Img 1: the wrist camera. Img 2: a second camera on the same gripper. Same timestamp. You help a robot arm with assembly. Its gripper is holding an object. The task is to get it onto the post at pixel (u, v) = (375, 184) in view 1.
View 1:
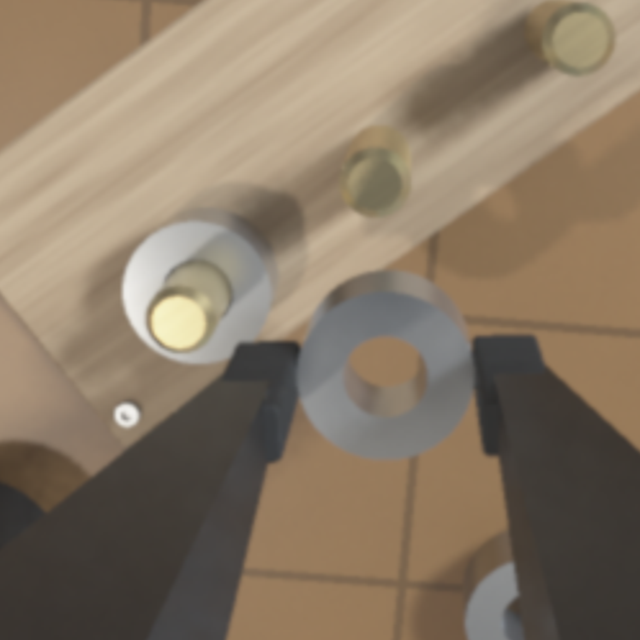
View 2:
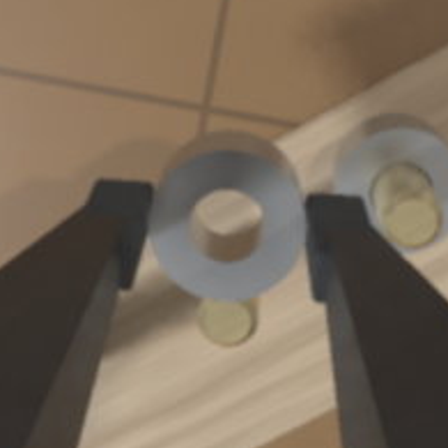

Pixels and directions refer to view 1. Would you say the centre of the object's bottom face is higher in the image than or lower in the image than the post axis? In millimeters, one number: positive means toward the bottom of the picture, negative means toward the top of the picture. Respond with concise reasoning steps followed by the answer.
Leading end at (387,349), post at (375,184)
Gap along the axis ≈ 6.0 mm
Pushed straight on, it lands at (387,337)
Its miss has a component of 153.1 px toward the bottom of the picture
Scale that way ≈ 6.02 px/mm
Offset = 153.1 / 6.02 = 25.4 mm
Answer: 25.4

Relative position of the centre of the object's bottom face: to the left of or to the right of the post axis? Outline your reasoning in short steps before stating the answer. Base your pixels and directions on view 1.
Leading end at (387,349), post at (375,184)
Gap along the axis ≈ 6.0 mm
Pushed straight on, it lands at (387,337)
Its miss has a component of 11.7 px to the right
Scale that way ≈ 6.22 px/mm
Offset = 11.7 / 6.22 = 1.9 mm
Answer: right

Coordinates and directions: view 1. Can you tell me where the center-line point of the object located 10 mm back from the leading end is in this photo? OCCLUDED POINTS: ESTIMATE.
(386,370)

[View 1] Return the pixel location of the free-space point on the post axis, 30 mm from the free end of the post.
(369,224)

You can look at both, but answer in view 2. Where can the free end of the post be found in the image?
(227,321)

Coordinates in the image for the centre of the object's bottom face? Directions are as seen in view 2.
(229,201)

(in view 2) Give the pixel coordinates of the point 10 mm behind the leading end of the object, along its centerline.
(227,220)

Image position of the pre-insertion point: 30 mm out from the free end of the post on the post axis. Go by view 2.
(221,404)

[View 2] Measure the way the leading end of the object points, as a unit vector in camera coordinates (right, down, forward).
[0.01, -0.19, 0.98]

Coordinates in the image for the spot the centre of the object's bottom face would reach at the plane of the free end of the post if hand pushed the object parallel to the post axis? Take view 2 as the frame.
(230,190)
